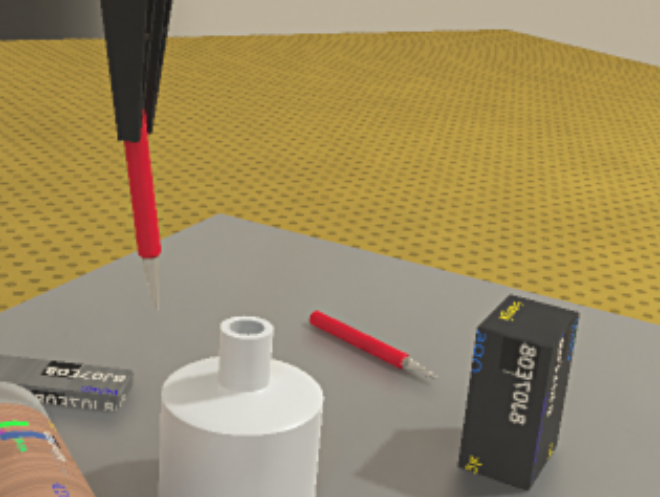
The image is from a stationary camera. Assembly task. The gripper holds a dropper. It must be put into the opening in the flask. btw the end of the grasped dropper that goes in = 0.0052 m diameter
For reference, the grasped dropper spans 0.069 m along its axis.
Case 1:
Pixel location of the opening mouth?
[247, 327]
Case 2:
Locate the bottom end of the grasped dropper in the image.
[156, 310]
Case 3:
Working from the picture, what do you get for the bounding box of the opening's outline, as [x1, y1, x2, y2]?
[229, 319, 264, 335]
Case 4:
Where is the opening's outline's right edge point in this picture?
[264, 327]
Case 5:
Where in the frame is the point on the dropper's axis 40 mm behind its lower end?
[140, 174]
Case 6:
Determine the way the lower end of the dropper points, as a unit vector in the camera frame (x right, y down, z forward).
[0.07, 0.96, 0.27]
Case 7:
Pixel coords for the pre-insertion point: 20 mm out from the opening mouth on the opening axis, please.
[250, 263]
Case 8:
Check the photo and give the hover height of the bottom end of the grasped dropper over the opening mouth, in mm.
5 mm
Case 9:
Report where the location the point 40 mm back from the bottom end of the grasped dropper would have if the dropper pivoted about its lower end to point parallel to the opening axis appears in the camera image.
[160, 176]
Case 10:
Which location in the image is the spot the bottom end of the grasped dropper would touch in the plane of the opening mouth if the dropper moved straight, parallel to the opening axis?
[156, 325]
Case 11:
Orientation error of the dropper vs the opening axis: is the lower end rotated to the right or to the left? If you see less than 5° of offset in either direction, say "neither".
Right
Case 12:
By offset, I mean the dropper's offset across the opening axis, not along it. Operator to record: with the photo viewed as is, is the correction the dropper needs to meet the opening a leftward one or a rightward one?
Rightward
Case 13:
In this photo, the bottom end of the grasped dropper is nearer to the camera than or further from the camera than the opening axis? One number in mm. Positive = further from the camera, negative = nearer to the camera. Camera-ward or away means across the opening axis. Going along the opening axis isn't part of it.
-1
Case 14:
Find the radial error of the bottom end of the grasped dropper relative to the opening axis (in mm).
26 mm
